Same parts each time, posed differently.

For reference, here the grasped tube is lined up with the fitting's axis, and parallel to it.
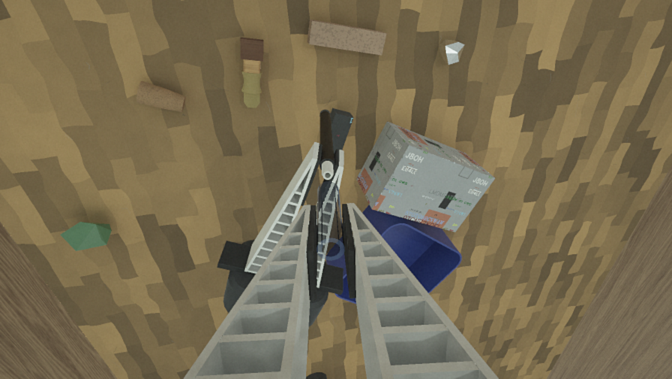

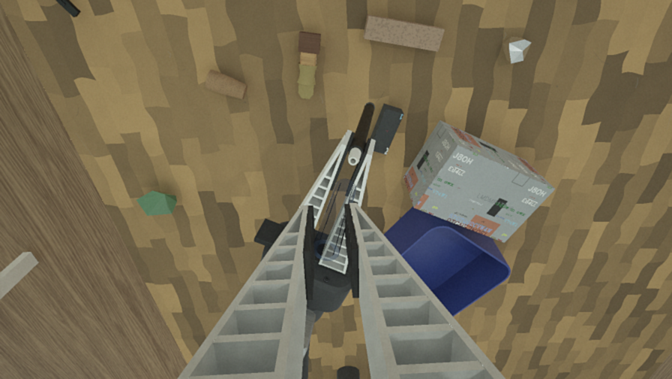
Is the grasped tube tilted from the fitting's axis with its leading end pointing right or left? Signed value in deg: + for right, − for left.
0
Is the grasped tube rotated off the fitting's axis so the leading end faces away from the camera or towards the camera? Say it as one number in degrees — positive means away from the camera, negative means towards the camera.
-3
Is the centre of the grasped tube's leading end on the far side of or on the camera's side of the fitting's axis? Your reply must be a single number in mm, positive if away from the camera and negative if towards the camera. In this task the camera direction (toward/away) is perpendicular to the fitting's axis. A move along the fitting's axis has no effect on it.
+2.4
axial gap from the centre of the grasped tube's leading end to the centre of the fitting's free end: 27.8 mm
